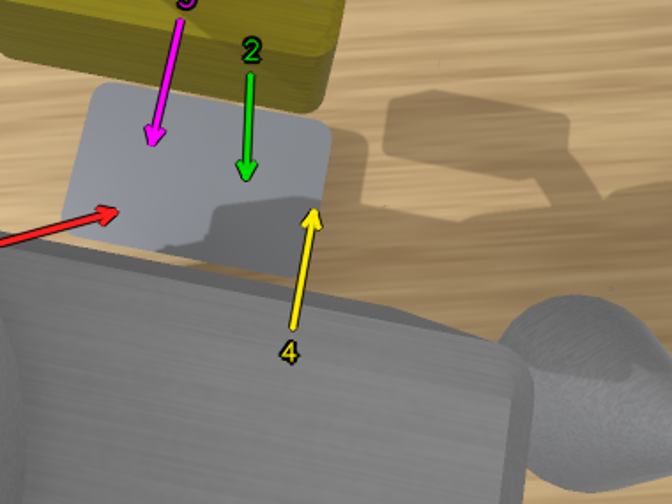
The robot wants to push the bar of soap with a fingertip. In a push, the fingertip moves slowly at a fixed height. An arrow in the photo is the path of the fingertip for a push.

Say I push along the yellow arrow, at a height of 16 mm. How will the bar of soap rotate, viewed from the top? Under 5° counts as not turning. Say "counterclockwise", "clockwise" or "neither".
counterclockwise
